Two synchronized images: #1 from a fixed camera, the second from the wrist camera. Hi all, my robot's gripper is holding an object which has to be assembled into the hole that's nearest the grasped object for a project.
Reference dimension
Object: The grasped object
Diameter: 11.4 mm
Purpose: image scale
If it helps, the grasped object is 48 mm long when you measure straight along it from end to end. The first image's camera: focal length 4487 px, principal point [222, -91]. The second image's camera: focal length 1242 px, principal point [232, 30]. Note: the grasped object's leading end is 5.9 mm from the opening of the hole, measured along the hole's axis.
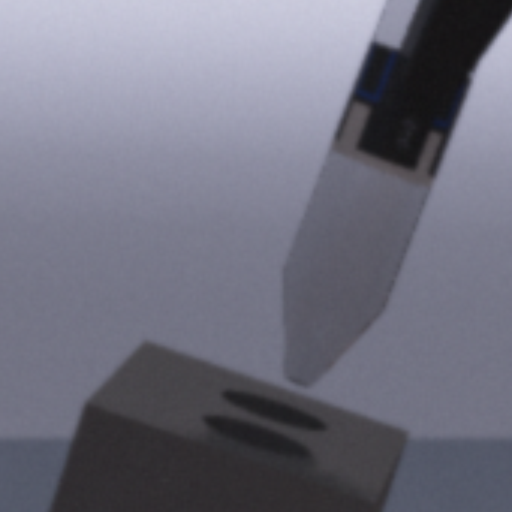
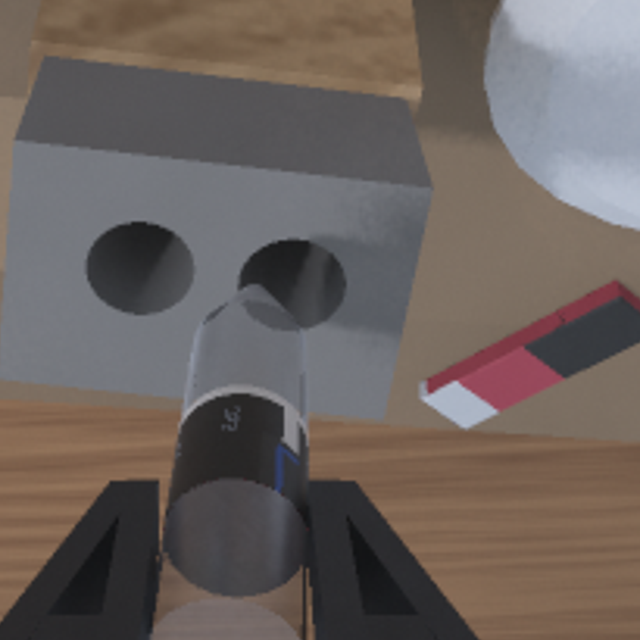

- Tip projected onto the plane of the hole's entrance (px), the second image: [253, 265]
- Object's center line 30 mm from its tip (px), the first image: [401, 114]

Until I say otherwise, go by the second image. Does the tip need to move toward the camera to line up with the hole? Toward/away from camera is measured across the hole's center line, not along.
No

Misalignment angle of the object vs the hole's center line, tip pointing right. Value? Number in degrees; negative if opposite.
3

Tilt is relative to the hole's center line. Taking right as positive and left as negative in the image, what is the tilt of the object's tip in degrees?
3°
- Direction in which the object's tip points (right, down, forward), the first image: [-0.36, 0.93, 0.02]
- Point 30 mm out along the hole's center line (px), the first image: [347, 162]
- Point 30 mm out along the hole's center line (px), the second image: [307, 477]
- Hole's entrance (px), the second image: [292, 285]
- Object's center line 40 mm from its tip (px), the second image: [232, 576]

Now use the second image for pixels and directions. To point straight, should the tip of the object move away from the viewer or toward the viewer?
toward

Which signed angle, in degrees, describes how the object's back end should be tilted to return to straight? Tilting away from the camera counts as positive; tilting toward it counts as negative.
+3°
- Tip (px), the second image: [254, 296]

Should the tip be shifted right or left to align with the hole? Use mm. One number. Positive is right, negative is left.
4
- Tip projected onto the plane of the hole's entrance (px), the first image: [280, 435]
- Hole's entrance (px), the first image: [256, 436]
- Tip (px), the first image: [297, 382]

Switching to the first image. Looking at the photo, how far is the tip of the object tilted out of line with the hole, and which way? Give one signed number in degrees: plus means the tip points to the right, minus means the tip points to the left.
-3°

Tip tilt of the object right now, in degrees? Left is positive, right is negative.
+3°
